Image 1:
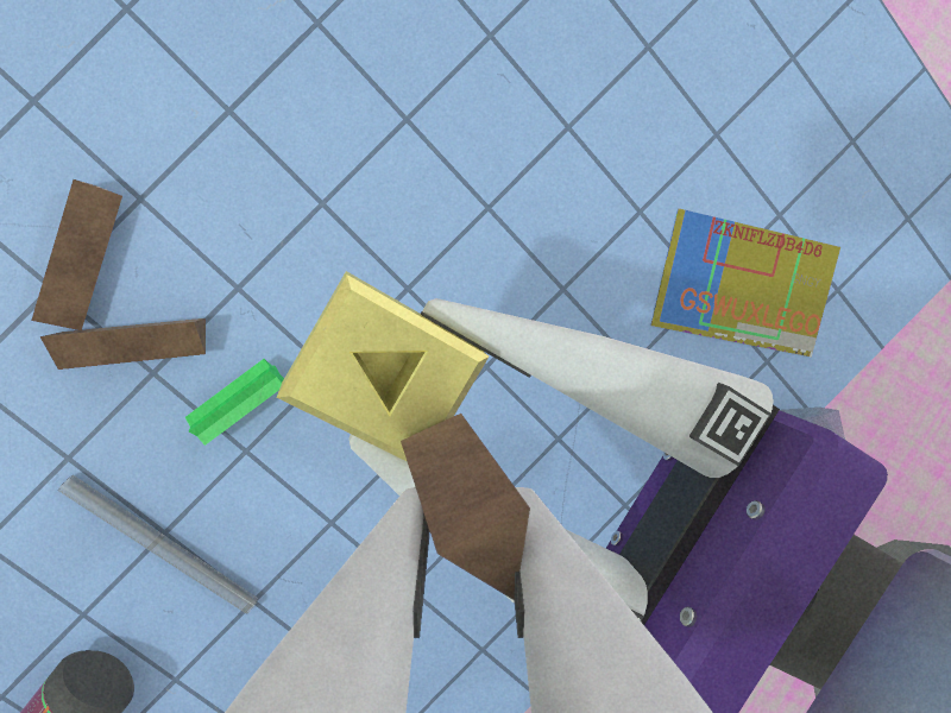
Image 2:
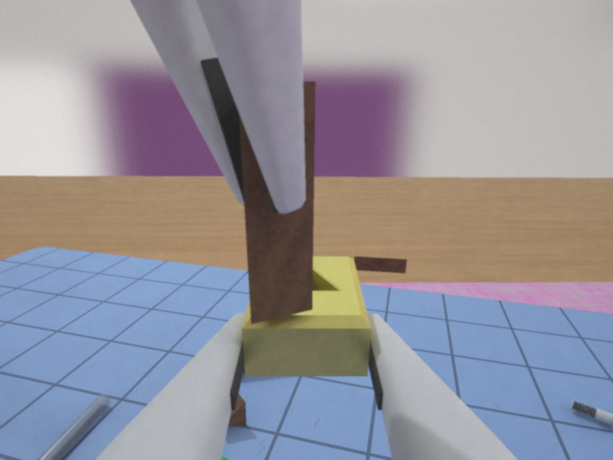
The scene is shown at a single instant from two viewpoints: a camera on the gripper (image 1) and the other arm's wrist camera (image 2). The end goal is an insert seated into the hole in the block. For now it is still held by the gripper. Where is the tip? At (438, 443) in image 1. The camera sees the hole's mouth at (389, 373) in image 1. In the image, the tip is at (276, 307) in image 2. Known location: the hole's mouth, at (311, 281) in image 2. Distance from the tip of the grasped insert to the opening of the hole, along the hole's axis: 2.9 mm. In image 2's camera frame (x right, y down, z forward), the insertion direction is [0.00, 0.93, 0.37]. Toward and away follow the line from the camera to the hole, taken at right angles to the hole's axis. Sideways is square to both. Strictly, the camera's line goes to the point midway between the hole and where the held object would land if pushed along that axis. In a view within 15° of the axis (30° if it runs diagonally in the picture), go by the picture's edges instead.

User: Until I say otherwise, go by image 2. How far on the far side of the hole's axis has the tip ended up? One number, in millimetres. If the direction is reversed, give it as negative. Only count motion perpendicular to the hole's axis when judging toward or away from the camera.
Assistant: -18.1
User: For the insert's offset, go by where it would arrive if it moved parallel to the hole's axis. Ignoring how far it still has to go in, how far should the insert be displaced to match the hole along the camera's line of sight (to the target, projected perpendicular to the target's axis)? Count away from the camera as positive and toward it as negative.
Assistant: +18.1 mm
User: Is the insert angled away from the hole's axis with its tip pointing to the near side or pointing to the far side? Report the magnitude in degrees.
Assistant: 0°
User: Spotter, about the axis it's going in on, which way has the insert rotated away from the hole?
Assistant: Counterclockwise
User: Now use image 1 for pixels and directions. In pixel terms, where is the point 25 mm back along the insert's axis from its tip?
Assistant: (458, 483)
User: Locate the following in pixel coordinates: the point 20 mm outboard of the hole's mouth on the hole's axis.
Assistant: (397, 394)
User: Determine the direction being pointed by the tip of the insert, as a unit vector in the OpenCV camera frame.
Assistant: [-0.22, -0.19, 0.96]
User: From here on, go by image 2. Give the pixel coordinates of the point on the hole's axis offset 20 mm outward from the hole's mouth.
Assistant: (311, 219)
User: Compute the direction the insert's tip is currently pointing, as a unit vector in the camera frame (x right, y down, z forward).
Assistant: [-0.01, 0.93, 0.38]
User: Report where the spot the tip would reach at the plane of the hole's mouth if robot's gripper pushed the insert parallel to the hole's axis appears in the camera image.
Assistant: (276, 316)
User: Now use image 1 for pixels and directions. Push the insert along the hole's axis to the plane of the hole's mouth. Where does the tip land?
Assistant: (436, 439)
